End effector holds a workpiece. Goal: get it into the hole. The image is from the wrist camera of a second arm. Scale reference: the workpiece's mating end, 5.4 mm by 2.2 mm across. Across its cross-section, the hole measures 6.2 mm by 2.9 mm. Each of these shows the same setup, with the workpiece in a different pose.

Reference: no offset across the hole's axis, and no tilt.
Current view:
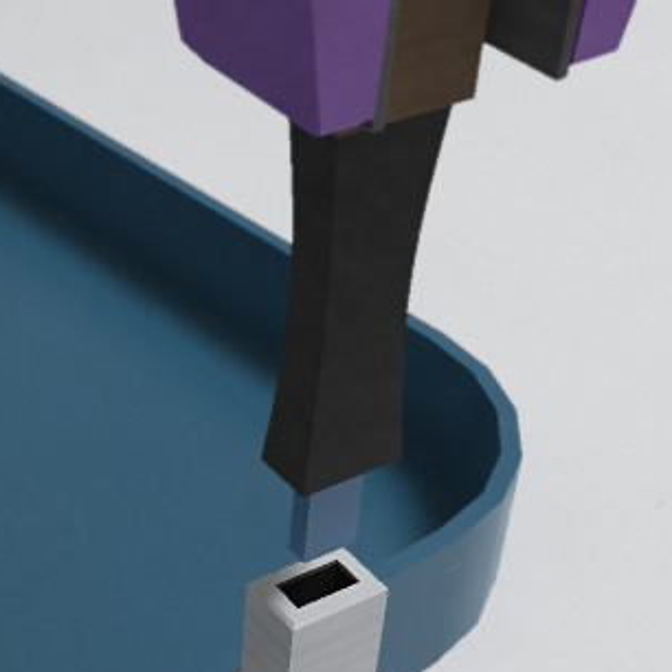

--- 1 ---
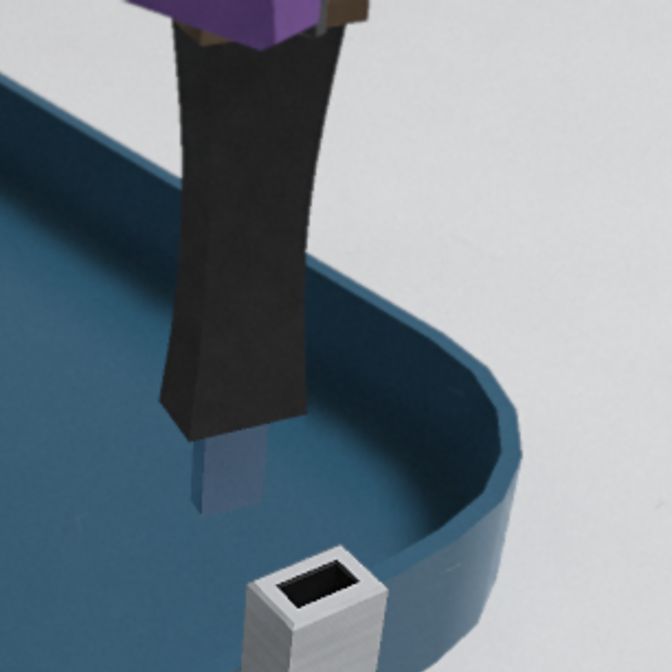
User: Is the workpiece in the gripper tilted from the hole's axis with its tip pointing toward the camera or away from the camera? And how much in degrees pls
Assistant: 0°

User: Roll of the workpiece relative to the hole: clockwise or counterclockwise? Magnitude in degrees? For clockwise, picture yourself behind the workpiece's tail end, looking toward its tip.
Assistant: Clockwise, 9°
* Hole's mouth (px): (317, 583)
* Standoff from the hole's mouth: 11 mm

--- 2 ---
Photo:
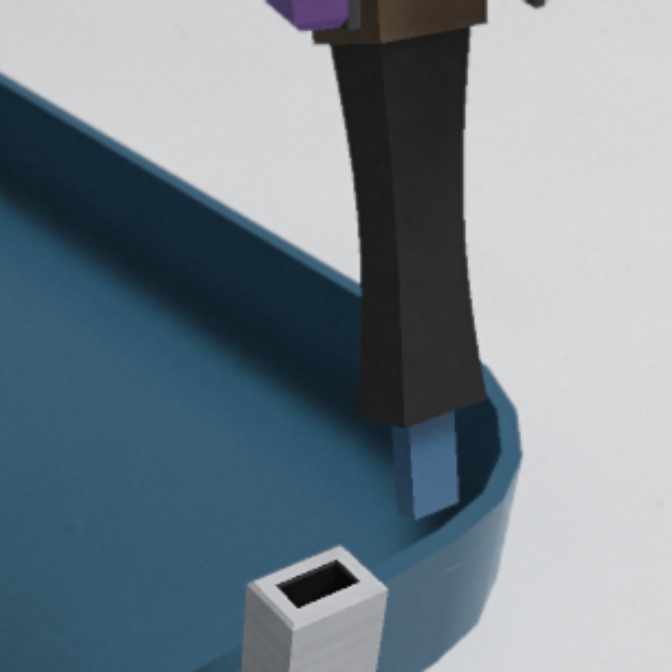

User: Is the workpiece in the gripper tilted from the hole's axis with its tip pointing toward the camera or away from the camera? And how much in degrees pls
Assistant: Toward, 18°

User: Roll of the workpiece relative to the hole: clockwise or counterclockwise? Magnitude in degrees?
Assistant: Counterclockwise, 5°
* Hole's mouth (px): (317, 583)
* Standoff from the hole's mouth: 3 mm

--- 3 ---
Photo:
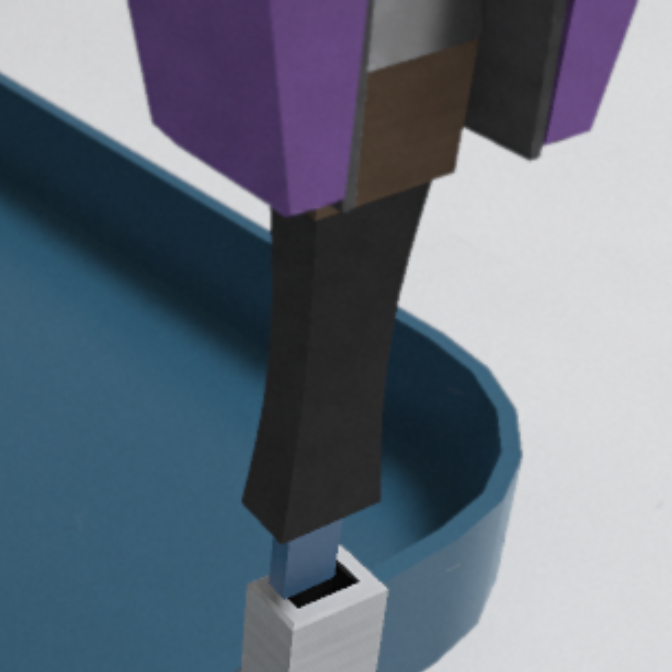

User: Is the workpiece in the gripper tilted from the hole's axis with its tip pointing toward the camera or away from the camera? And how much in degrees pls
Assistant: Away, 4°

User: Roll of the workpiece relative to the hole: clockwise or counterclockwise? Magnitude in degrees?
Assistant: 0°
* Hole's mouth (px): (317, 583)
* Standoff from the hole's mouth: 1 mm

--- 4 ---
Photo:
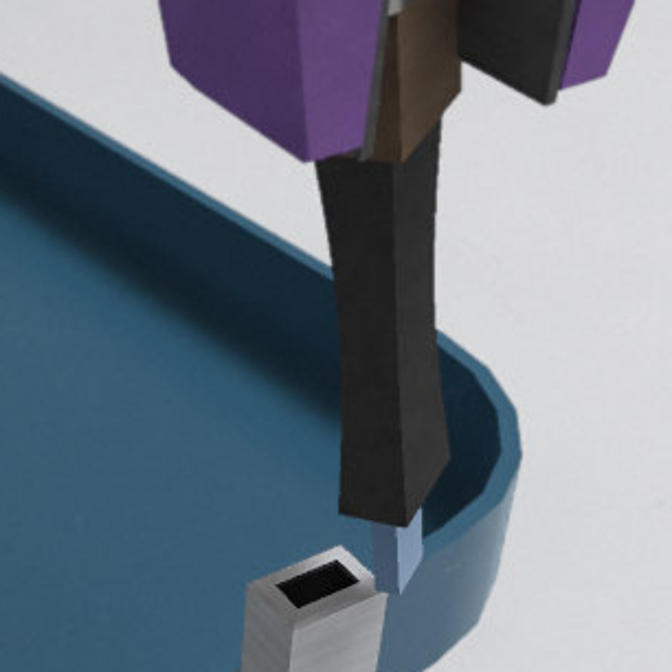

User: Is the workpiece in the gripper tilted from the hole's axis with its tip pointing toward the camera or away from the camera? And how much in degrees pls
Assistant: Toward, 1°

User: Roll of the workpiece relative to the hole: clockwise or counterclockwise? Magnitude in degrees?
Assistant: Counterclockwise, 30°
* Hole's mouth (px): (317, 583)
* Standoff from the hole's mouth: 3 mm

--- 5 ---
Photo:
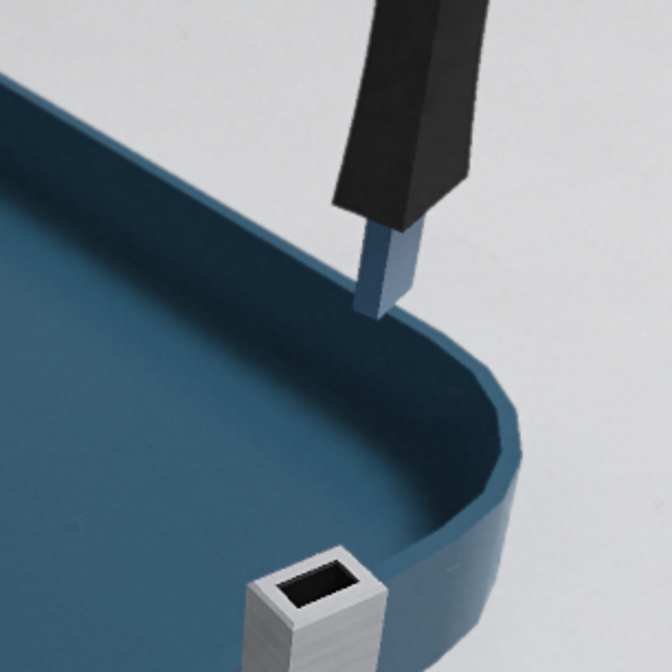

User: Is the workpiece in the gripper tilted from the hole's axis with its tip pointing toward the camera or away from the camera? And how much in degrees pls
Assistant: Away, 3°

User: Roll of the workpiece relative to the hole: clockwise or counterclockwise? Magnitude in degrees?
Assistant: Counterclockwise, 23°
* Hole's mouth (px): (317, 583)
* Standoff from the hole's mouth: 27 mm

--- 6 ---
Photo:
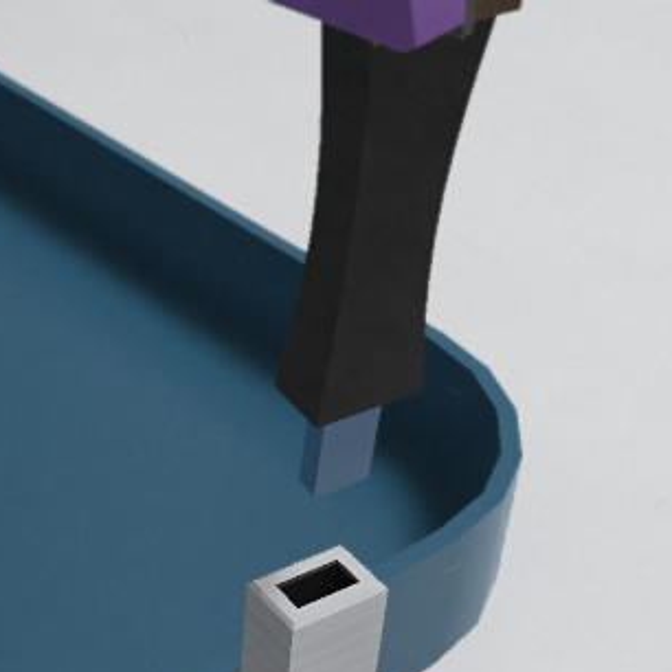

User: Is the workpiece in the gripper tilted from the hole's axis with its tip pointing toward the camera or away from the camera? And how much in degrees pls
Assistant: Away, 3°

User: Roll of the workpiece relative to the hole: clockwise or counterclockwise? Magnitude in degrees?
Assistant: Clockwise, 1°
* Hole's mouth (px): (317, 583)
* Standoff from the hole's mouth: 11 mm

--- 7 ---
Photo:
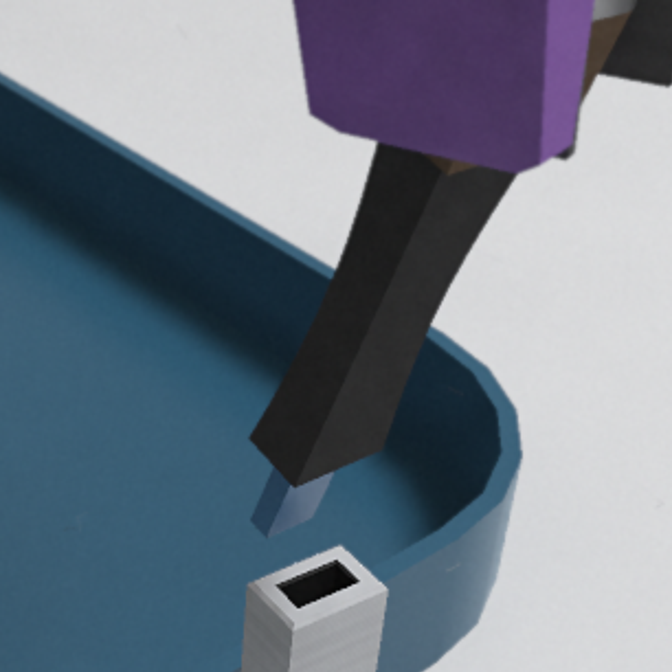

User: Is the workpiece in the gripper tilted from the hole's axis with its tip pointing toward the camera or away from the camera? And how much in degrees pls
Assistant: Away, 7°

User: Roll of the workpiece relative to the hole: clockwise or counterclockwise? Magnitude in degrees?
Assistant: Counterclockwise, 7°
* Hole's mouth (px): (317, 583)
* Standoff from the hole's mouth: 6 mm
